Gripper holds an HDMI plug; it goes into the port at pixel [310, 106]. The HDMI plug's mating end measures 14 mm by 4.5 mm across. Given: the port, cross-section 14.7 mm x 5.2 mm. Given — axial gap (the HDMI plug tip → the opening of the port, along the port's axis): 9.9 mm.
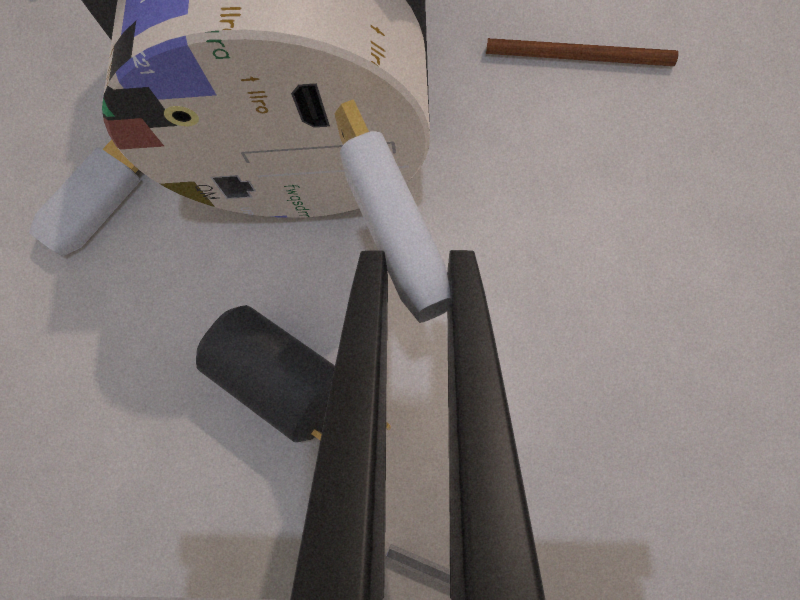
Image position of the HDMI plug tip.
(346, 121)
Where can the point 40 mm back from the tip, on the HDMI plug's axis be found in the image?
(423, 287)
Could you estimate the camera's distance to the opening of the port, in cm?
14.1 cm
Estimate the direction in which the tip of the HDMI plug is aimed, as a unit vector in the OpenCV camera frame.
[-0.40, -0.89, 0.24]
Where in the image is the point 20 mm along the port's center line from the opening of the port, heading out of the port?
(308, 184)
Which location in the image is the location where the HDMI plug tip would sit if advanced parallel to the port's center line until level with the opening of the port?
(346, 82)
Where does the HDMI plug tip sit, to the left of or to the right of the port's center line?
right
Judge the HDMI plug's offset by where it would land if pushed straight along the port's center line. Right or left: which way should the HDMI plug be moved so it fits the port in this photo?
left
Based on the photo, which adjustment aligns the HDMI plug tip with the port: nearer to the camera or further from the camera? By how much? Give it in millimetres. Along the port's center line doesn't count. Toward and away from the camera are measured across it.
further, 9.0 mm
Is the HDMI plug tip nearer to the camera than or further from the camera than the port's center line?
nearer
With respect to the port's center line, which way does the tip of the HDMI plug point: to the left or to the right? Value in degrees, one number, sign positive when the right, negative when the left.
-21.8
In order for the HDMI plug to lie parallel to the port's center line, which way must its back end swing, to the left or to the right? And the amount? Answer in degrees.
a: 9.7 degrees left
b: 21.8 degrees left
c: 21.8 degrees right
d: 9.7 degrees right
b
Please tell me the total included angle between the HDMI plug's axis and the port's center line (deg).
21.8 degrees
